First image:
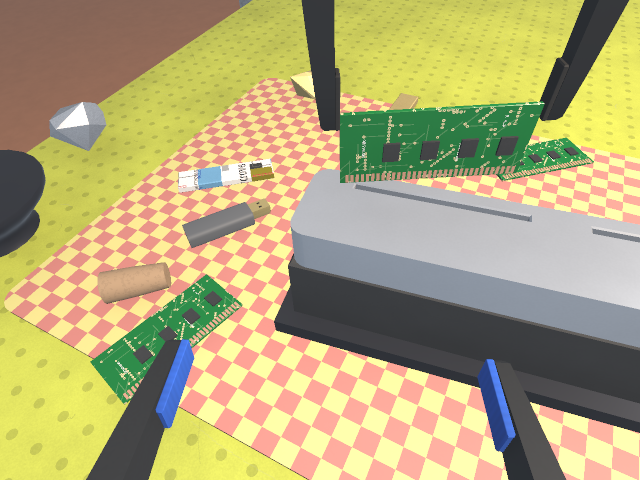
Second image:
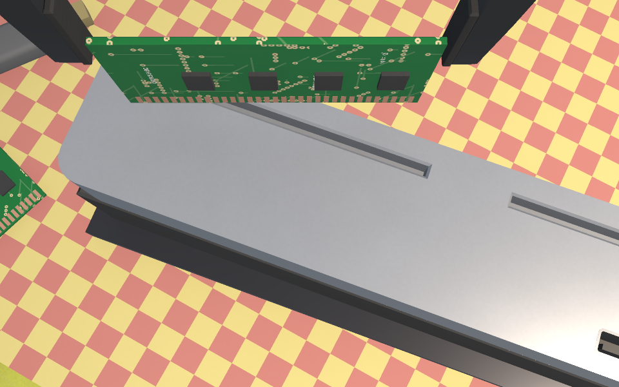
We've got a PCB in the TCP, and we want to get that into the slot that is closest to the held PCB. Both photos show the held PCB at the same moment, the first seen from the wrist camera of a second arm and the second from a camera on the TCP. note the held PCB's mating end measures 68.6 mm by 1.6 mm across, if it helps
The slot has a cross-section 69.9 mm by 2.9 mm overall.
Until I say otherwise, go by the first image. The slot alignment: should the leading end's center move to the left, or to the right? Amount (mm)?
6.2 mm right

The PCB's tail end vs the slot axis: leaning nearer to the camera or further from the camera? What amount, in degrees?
1 deg nearer

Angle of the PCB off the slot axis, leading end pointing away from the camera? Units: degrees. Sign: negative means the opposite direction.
1

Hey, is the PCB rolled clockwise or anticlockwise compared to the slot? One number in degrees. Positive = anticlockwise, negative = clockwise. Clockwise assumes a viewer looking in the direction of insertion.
20

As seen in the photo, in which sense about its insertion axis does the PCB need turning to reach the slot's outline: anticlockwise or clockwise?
clockwise
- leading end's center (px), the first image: [427, 177]
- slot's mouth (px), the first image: [438, 201]
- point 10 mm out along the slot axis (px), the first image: [443, 181]
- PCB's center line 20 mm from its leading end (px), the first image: [436, 133]
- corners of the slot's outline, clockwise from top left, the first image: [356, 183], [529, 215], [529, 220], [354, 187]
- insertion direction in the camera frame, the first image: [0.03, 0.66, 0.75]
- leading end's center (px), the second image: [274, 99]
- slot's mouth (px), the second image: [297, 125]
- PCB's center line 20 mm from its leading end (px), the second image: [269, 63]
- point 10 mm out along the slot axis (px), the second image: [298, 110]
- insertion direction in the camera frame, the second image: [-0.02, 0.23, 0.97]
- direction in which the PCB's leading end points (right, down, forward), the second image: [-0.01, 0.21, 0.98]
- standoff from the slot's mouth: 10.5 mm
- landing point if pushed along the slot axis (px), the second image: [276, 115]
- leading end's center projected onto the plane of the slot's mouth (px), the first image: [423, 197]
